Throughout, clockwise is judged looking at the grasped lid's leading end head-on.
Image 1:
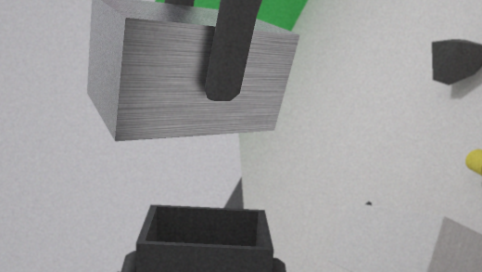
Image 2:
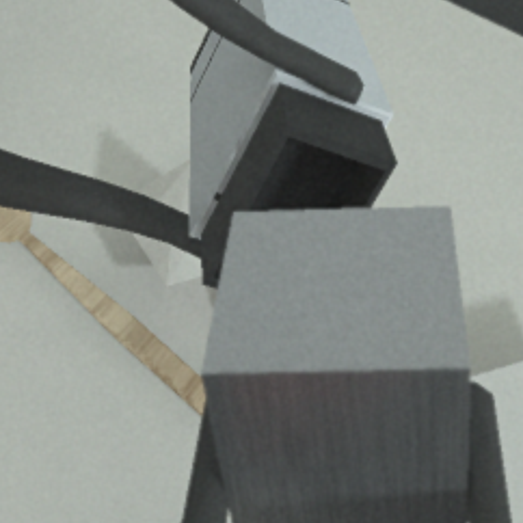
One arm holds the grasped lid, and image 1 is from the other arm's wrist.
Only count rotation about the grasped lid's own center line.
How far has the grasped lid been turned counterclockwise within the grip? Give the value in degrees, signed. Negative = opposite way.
-3.0
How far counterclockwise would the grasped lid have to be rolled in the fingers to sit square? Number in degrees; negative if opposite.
3.0
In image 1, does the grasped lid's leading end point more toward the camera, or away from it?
Away
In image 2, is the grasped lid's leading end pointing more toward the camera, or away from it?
Away
